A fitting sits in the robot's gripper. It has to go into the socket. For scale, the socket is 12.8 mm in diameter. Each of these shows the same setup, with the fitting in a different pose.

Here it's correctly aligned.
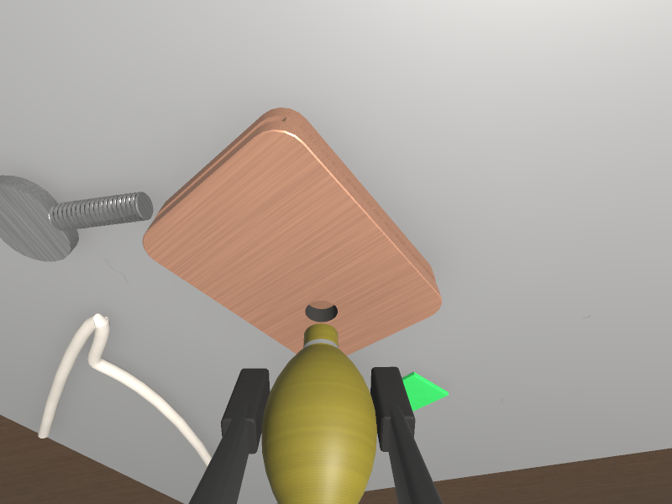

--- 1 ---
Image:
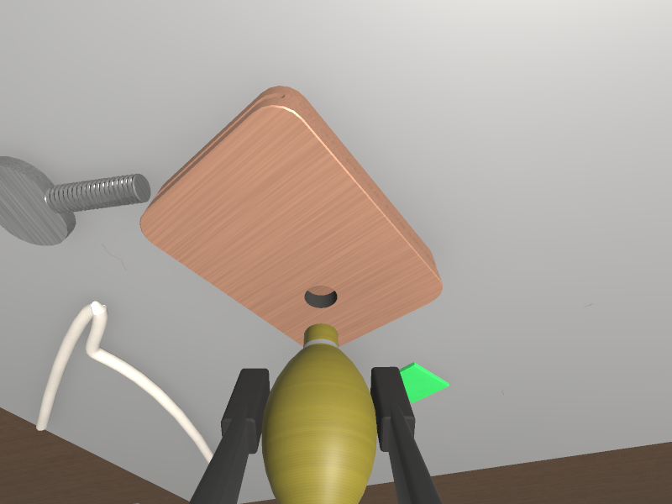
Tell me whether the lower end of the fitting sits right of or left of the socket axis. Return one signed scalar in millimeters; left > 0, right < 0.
0
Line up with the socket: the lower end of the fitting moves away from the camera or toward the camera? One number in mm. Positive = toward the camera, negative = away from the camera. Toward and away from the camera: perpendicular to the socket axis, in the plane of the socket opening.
5
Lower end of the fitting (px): (321, 333)
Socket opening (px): (320, 297)
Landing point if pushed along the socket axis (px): (321, 306)

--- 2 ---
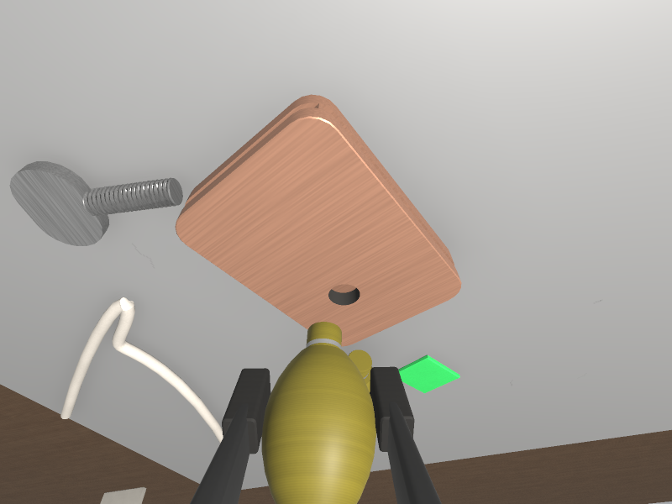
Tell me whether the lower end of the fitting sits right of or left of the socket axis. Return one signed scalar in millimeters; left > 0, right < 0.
8
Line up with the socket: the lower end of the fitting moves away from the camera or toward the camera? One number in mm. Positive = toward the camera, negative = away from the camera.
-1
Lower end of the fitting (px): (324, 330)
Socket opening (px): (344, 295)
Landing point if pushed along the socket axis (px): (324, 294)

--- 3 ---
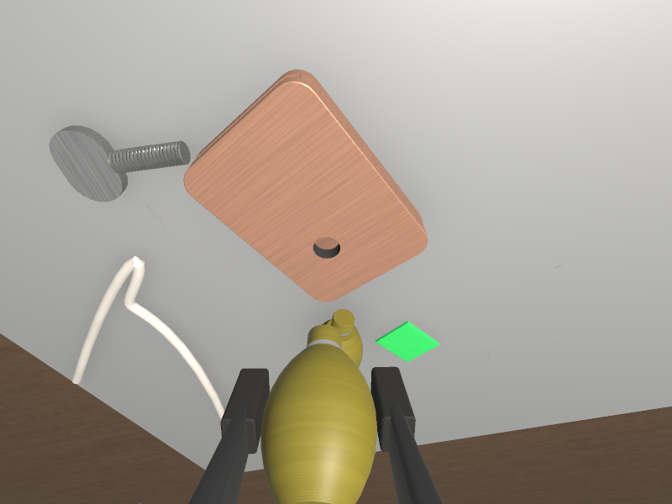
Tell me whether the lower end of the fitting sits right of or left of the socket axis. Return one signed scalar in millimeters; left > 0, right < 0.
0
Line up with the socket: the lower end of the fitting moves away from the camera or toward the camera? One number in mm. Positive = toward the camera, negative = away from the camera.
3
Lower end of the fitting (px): (324, 335)
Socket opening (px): (326, 248)
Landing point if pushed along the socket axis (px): (326, 253)

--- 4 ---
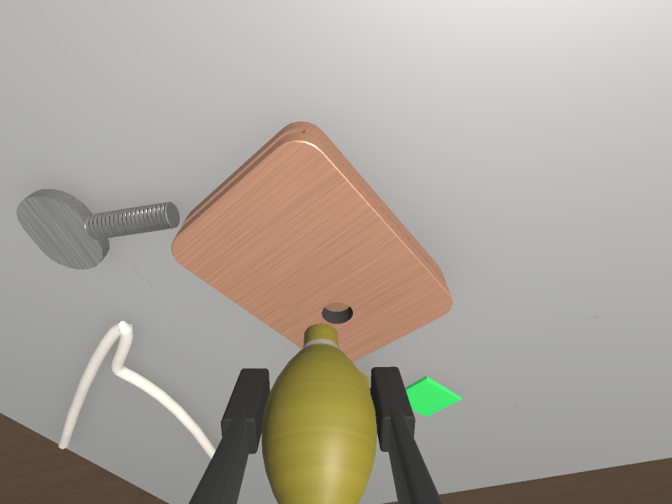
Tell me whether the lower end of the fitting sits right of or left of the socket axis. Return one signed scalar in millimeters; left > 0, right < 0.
6
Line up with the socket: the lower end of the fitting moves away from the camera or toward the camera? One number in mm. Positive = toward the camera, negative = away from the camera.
-5
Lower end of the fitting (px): (321, 333)
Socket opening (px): (337, 313)
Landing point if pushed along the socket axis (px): (321, 305)

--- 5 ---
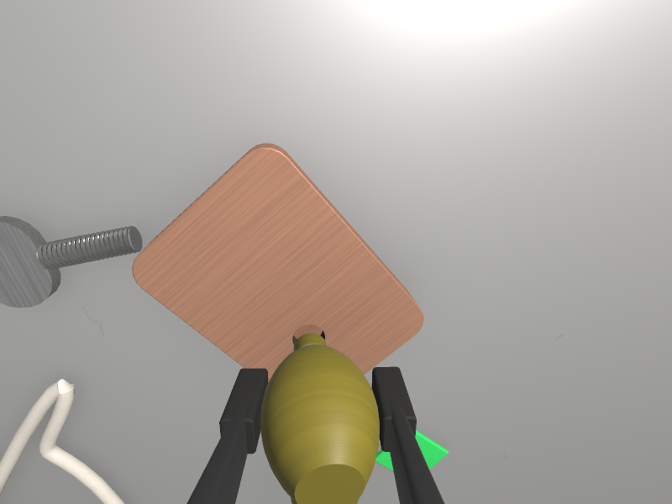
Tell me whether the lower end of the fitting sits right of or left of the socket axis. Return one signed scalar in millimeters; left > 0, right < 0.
0
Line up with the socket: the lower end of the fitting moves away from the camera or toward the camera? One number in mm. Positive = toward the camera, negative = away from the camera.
0
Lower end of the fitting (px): (309, 346)
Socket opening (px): (308, 338)
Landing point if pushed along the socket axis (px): (308, 338)

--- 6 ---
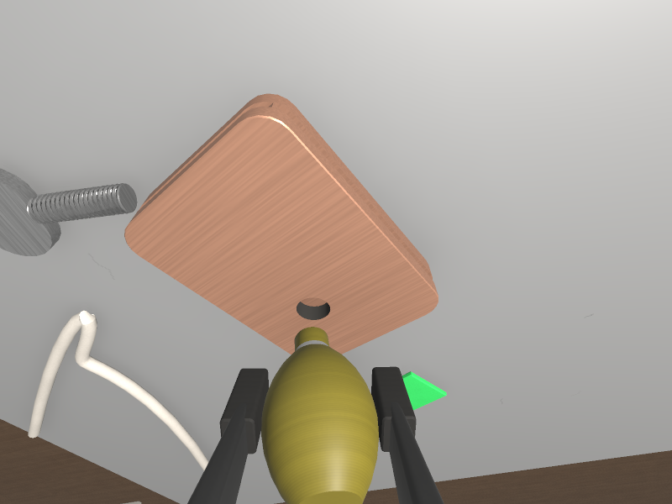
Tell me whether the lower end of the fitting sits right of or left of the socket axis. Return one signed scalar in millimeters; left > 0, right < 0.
0
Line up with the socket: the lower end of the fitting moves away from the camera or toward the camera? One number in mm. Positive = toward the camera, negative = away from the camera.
7
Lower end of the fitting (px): (311, 338)
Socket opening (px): (313, 309)
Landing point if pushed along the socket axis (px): (312, 321)
